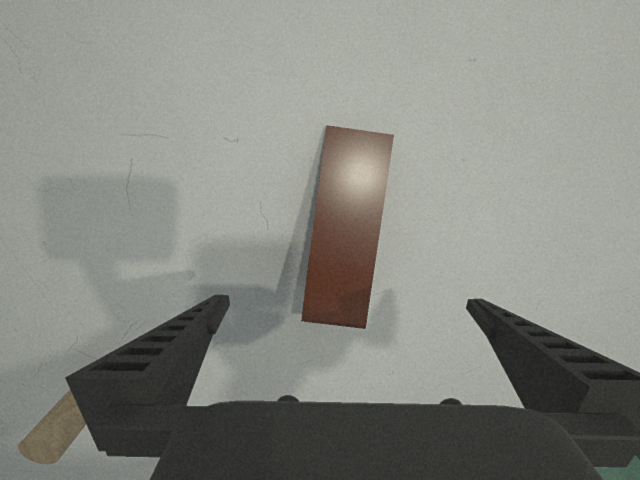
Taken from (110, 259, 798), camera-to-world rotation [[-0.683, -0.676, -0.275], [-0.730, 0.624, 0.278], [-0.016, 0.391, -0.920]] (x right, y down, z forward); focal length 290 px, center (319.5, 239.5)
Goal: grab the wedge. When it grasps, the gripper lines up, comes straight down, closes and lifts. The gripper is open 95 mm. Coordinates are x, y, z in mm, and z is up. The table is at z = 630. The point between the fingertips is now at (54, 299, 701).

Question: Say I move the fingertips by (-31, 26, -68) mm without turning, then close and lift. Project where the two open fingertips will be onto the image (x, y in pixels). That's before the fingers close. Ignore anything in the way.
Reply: (270, 291) and (411, 293)

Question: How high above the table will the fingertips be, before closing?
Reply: 3 mm

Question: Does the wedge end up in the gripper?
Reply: Yes.

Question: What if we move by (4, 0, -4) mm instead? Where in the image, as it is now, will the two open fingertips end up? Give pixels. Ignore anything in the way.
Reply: (225, 288) and (456, 291)
